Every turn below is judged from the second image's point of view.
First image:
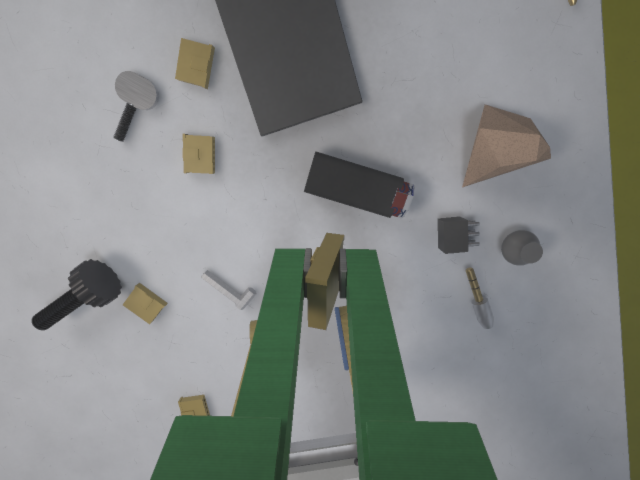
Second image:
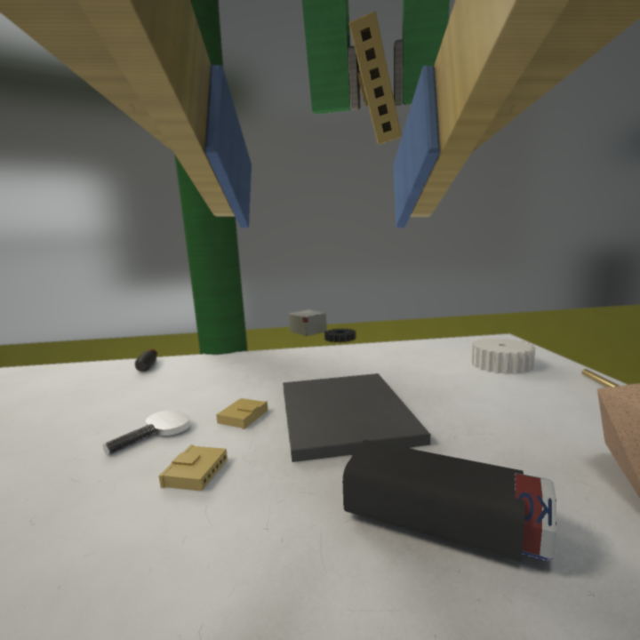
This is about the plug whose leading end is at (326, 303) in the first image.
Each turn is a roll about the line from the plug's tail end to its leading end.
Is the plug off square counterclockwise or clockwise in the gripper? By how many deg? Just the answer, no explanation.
counterclockwise, 13 degrees

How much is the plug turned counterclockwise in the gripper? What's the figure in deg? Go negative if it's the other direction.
13

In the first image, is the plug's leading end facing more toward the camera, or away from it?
away
